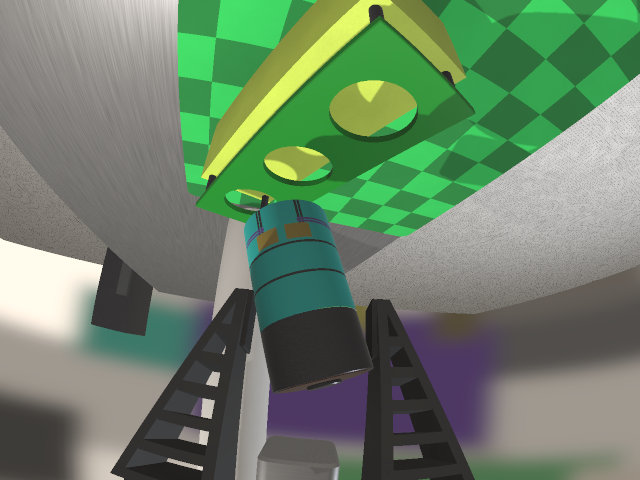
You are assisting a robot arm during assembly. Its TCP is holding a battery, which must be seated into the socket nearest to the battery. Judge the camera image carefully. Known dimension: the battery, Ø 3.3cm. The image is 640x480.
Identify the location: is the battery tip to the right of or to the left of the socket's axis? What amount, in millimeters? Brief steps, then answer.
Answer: Tip at (285, 225), socket at (297, 168)
Gap along the axis ≈ 35.1 mm
Pushed straight in, it lands at (294, 154)
Its miss has a component of 4.9 px left
Scale that way ≈ 2.17 px/mm
Offset = 4.9 / 2.17 = 2.3 mm
Answer: left, 2.3 mm
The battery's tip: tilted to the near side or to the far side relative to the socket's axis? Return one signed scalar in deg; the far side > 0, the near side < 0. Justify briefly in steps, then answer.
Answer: If it were straight, the battery would be seen about 67° from end-on
It's seen about 56° from end-on
Its back end leans 67 - 56 = 11° to the near side, so its tip points to the far side
Answer: +11
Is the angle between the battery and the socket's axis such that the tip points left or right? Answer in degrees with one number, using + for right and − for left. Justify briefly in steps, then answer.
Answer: Tip at (285, 225)
50 mm back along its center line: (315, 351)
If it were straight, that would be at (271, 355)
The difference has a component of 41.9 px right
At about 2.95 px/mm, that's 41.9 / 2.95 = 14.2 mm
Its back end leans asin(14.2 / 50) = 16° that way, so its tip points left
Answer: -16
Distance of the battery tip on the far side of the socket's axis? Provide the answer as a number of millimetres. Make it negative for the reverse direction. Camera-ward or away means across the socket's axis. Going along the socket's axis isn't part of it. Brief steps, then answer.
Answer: Tip at (285, 225), socket at (297, 168)
Gap along the axis ≈ 35.1 mm
Pushed straight in, it lands at (294, 154)
Its miss has a component of 13.5 px to the near side
Scale that way ≈ 1.24 px/mm
Offset = 13.5 / 1.24 = 10.9 mm
Answer: -10.9
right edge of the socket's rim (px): (332, 172)
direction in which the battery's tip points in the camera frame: [-0.24, -0.83, 0.51]
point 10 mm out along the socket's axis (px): (295, 185)
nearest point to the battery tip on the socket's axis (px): (289, 236)
